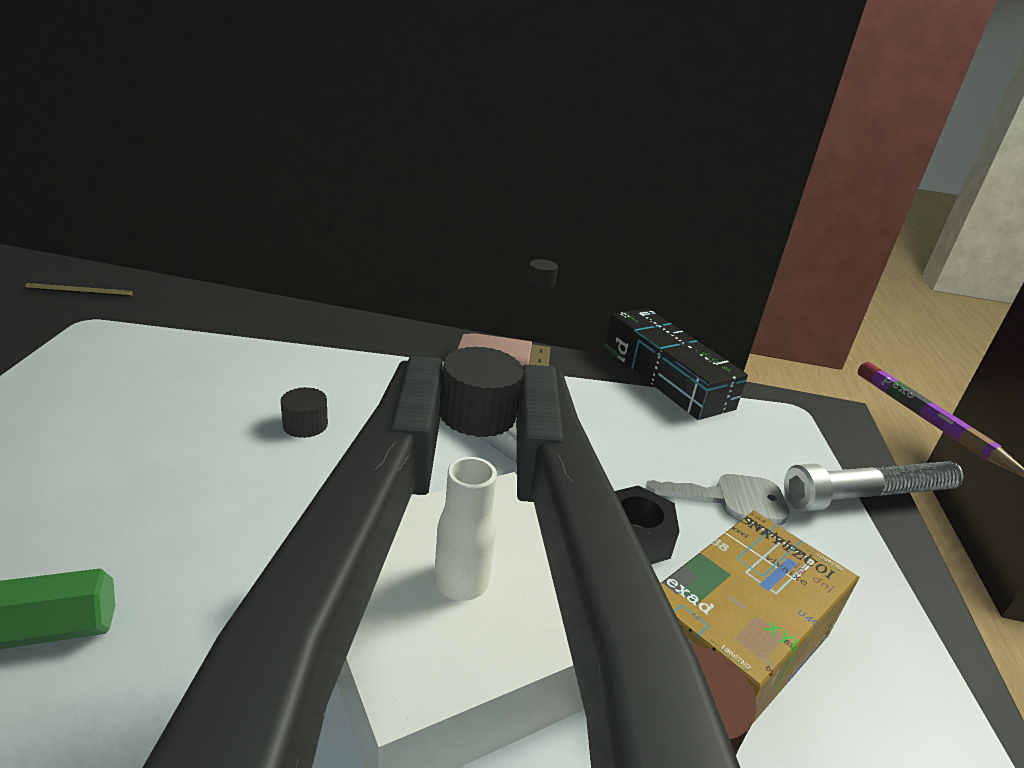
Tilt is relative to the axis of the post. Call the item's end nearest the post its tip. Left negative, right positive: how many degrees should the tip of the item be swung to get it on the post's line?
2°

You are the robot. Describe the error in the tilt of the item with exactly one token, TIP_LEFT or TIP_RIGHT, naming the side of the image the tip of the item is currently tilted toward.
TIP_LEFT

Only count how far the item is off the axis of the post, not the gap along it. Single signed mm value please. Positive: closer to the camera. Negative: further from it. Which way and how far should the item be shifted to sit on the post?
-2

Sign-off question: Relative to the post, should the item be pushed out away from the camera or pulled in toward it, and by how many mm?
Out away from the camera, 2 mm

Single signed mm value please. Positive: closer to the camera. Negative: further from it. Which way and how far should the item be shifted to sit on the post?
-2
